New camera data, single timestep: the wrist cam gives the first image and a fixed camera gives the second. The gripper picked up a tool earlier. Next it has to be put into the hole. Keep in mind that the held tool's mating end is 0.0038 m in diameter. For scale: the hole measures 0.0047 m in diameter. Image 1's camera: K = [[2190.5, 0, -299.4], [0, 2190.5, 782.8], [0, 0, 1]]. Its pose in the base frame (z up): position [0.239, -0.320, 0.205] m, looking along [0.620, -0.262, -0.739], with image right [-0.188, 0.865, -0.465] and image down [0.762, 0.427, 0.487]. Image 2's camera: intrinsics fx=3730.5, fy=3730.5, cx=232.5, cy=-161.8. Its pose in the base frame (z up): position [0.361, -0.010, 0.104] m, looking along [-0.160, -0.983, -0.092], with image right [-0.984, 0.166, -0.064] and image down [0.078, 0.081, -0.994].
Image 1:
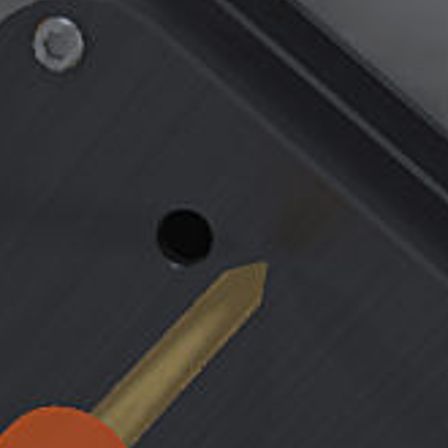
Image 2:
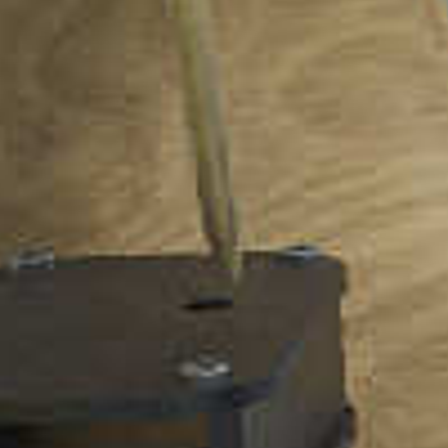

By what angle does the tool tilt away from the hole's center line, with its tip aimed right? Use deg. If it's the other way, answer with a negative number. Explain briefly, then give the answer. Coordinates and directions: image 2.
Tip at (233, 290)
20 mm back along its center line: (199, 78)
If it were straight, that would be at (219, 76)
The difference has a component of 20.0 px left
At about 10.86 px/mm, that's 20.0 / 10.86 = 1.8 mm
Its tail end leans asin(1.8 / 20) = 5° that way, so its tip points right
=> +5
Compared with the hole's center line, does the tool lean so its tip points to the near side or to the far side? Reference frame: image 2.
near side
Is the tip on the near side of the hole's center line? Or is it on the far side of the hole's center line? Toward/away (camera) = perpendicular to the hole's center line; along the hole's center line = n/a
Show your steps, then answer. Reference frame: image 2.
Image 2: tip at (233, 290), hole at (206, 304)
Image 1: tip at (263, 264), hole at (183, 239)
Let g be the gap along the axis, d the offset away from image 2's camera, and s the offset to the right in image 2
s ≈ 2.7 mm
In image 2 it looks 1.1 mm out along the axis: 0.98 g + 0.21 d = 1.1
In image 1 it looks 6.1 mm across the axis (right is positive): -0.96 d - 0.28 s = 6.1
Solving: g = 2.7 mm, d = -7.1 mm
=> near side
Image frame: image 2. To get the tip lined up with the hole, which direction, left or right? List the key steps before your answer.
Tip at (233, 290), hole at (206, 304)
Gap along the axis ≈ 2.7 mm
Pushed straight in, it lands at (235, 319)
Its miss has a component of 28.5 px right
Scale that way ≈ 10.7 px/mm
Offset = 28.5 / 10.7 = 2.7 mm
=> left
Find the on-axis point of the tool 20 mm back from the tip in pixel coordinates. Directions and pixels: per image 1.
(172, 363)
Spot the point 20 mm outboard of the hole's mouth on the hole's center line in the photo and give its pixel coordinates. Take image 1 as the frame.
(105, 317)
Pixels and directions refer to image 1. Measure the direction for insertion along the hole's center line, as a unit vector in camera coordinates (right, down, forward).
[0.46, -0.49, 0.74]
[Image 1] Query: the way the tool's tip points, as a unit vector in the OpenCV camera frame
[0.52, -0.53, 0.67]
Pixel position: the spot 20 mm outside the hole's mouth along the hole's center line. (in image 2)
(192, 95)
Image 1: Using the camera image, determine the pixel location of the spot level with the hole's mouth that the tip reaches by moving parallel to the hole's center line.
(272, 254)
